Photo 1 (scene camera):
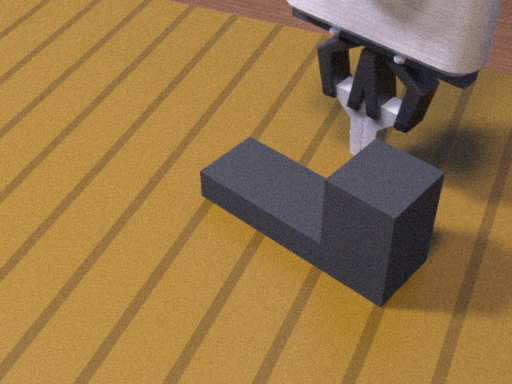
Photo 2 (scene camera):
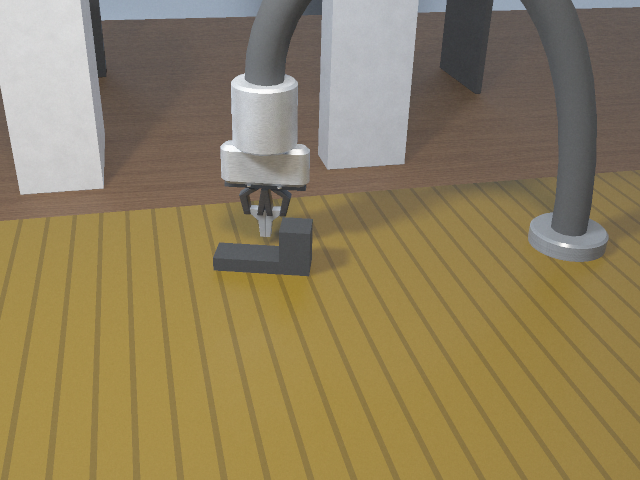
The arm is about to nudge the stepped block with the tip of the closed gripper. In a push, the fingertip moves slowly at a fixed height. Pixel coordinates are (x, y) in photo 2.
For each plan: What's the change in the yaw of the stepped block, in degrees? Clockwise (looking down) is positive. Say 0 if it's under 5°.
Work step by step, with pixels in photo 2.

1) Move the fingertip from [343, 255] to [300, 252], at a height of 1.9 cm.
Center of mass: [277, 251]
The line of the push goes through the center of mass.
That leaves almost no lever to turn it.
Answer: 0
